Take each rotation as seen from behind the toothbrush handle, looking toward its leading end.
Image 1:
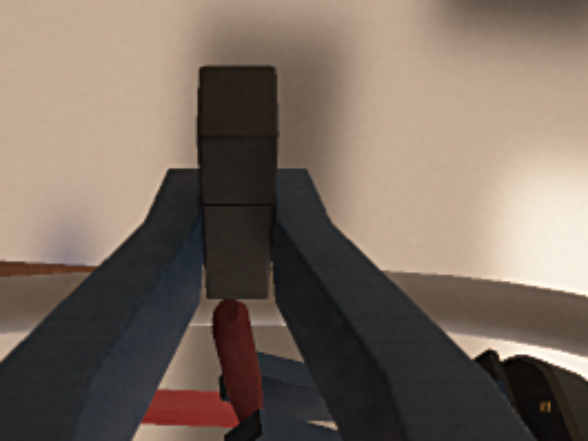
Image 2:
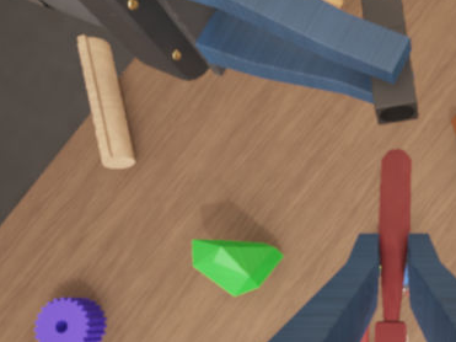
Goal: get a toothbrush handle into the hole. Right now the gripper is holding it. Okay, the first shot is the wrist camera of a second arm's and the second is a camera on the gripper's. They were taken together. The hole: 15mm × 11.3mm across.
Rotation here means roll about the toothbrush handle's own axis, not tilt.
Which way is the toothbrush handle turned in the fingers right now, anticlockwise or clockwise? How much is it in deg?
anticlockwise, 9 degrees
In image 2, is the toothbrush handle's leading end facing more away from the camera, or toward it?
away
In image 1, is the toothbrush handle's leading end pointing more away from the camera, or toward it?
toward
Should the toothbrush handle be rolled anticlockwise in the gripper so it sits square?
no
